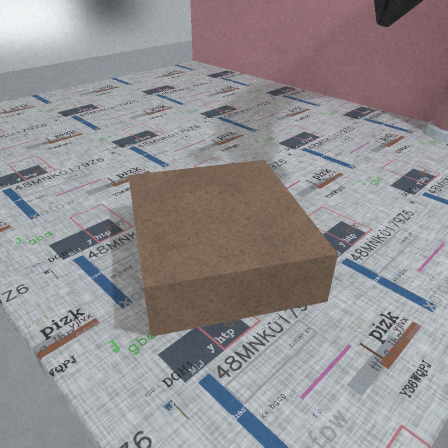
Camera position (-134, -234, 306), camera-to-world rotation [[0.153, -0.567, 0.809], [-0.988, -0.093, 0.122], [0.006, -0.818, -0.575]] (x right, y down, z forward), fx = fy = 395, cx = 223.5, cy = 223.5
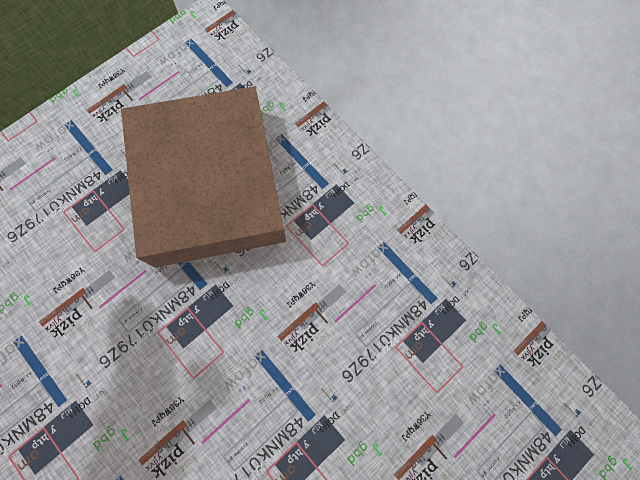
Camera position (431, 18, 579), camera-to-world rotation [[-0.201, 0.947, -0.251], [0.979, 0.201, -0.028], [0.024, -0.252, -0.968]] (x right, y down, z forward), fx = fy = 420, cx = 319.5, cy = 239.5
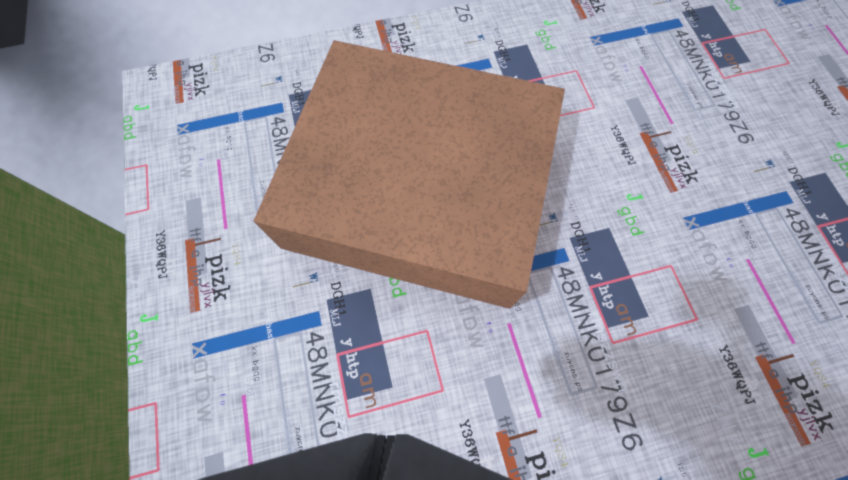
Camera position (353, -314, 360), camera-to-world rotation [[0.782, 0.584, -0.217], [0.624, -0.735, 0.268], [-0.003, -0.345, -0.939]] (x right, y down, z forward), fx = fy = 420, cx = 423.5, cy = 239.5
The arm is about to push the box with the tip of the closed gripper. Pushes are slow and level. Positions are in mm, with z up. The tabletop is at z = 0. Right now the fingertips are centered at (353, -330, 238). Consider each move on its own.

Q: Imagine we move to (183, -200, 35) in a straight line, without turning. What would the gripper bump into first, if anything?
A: The box

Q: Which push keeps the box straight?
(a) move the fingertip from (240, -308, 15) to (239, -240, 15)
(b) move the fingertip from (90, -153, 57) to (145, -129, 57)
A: (a)

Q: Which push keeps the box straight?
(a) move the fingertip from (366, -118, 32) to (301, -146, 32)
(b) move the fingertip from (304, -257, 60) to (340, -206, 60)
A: (a)

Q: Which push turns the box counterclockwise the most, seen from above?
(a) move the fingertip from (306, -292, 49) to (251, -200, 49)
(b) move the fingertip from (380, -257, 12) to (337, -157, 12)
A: (b)
